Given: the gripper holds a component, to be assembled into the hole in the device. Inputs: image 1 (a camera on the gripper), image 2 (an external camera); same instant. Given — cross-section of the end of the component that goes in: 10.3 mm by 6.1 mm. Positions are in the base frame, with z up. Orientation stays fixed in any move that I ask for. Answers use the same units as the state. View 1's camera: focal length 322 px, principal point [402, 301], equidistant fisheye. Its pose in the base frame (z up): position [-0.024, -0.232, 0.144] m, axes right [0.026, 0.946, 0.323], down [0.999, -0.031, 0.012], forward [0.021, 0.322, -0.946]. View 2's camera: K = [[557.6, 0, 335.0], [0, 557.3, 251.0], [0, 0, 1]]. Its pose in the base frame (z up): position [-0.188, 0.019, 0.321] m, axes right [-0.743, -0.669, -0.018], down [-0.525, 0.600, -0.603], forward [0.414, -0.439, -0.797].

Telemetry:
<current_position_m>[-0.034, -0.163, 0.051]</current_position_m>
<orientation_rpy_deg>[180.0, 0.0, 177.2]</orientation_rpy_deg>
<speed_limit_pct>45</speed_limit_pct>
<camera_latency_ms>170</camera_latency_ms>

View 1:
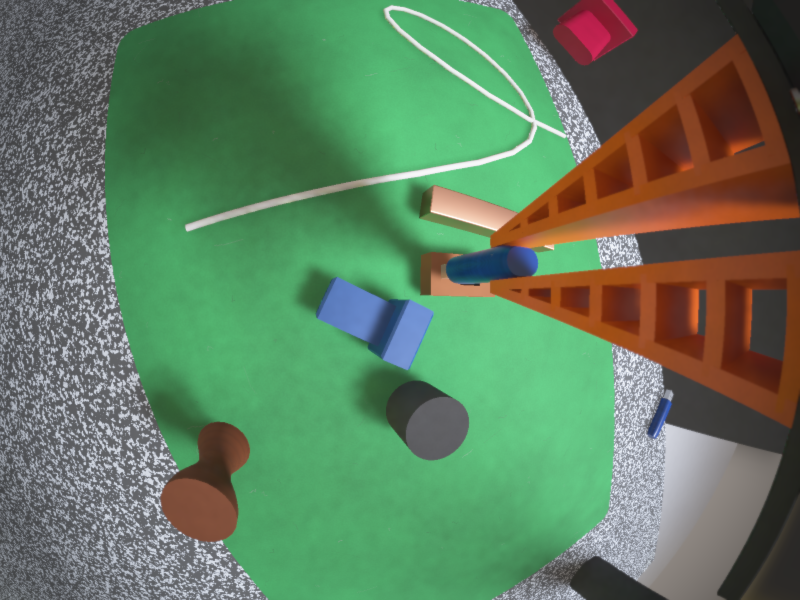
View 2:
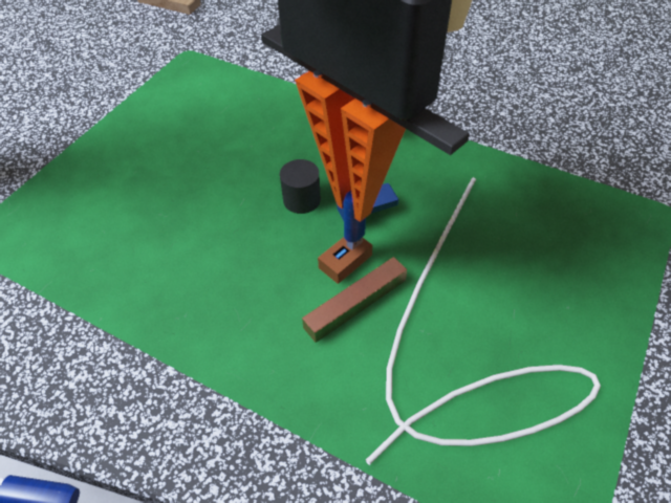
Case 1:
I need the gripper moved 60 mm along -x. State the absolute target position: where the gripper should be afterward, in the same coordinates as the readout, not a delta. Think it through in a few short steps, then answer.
Now at [-0.034, -0.163, 0.051]
Move by [-0.060, 0.000, 0.000]
x: -0.034 - 0.060 = -0.094
y: -0.163 + 0.000 = -0.163
z: 0.051 + 0.000 = 0.051
Answer: [-0.094, -0.163, 0.051]
